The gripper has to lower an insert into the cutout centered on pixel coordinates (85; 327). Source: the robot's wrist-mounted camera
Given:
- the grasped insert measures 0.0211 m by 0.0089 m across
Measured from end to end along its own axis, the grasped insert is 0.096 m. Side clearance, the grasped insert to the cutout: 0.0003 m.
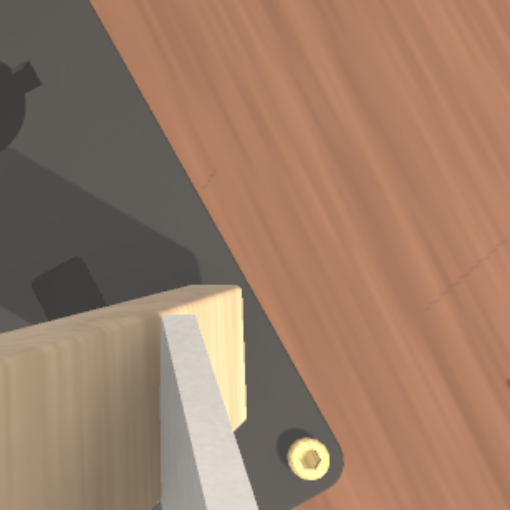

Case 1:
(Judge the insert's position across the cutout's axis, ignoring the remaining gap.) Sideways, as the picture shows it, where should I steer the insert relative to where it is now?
Further left

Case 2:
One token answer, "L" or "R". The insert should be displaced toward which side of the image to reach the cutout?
L

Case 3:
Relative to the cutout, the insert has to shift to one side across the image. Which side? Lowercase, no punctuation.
left

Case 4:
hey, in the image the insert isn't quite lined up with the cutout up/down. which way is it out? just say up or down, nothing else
down

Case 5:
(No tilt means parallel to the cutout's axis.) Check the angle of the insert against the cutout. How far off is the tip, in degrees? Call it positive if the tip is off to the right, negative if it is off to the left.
+20°

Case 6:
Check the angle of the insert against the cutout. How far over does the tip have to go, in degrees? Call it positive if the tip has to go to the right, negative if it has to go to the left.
-20°

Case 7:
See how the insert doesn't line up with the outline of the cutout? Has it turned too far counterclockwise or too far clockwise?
clockwise

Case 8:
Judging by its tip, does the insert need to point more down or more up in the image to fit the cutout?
down

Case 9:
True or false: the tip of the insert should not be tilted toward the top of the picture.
True
